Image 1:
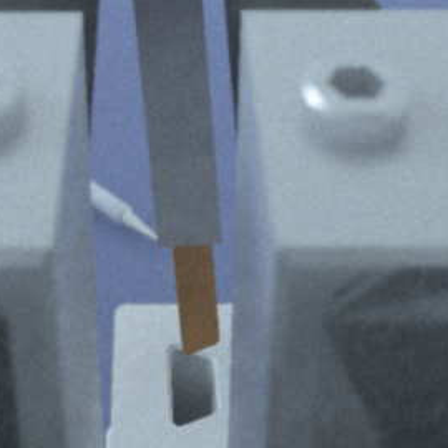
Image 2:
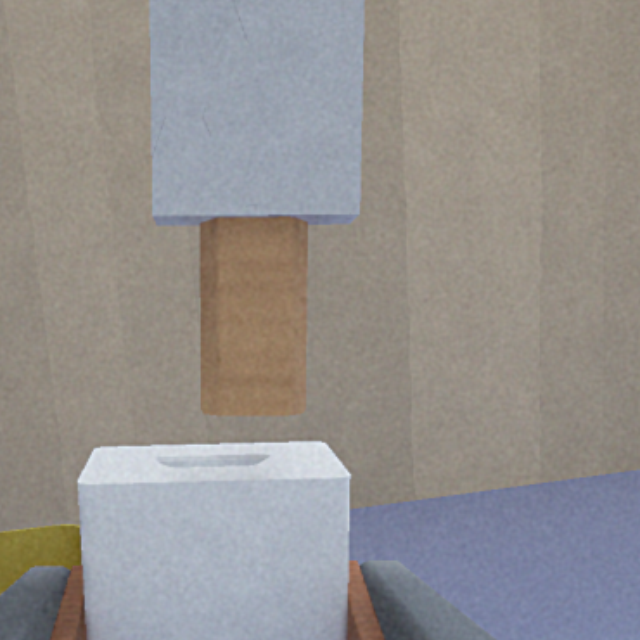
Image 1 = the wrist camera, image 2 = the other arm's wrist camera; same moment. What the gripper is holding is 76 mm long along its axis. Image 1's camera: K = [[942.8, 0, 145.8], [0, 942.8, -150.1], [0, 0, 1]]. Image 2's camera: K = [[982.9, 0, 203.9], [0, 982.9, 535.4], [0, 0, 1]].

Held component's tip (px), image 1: [200, 322]
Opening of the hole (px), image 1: [193, 382]
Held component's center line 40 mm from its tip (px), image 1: [173, 34]
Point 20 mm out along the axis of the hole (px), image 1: [195, 245]
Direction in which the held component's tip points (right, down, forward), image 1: [0.09, 0.96, 0.26]
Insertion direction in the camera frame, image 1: [0.00, 0.96, 0.28]
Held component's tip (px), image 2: [254, 414]
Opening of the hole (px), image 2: [211, 460]
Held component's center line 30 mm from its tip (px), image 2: [255, 103]
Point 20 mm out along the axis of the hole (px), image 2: [207, 262]
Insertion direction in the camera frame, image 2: [0.02, 0.96, 0.26]
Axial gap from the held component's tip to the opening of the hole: 4.9 mm
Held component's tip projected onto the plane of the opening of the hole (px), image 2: [254, 461]
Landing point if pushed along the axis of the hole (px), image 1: [199, 354]

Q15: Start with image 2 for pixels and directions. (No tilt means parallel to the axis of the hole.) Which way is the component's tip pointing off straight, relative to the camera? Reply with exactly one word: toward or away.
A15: toward

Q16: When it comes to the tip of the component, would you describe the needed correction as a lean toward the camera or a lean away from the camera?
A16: Away

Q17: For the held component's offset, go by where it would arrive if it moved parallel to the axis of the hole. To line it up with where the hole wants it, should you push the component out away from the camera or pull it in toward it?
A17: Push out

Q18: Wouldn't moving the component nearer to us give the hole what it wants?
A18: No
